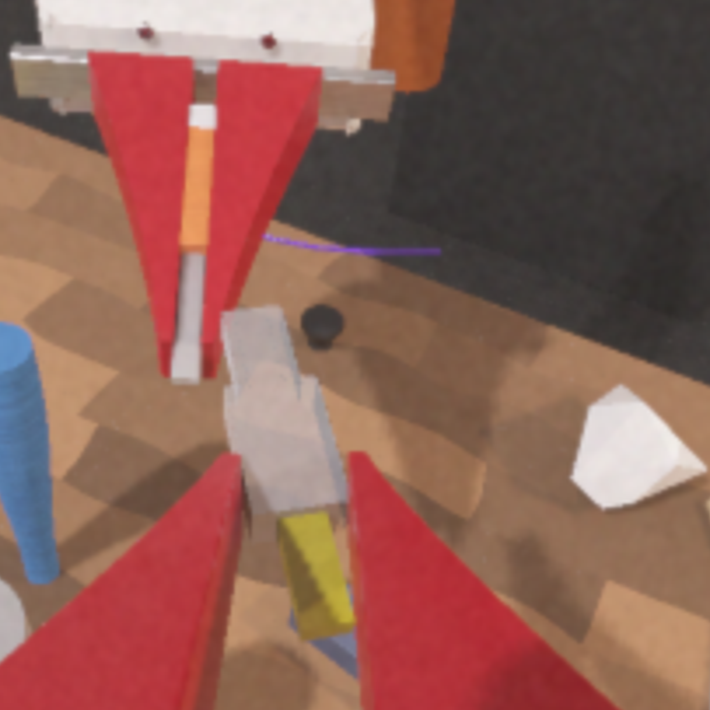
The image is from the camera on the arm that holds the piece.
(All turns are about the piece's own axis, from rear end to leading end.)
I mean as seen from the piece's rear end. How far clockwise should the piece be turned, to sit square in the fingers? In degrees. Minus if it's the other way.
-5
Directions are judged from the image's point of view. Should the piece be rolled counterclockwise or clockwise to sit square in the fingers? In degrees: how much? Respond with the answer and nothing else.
counterclockwise, 5°
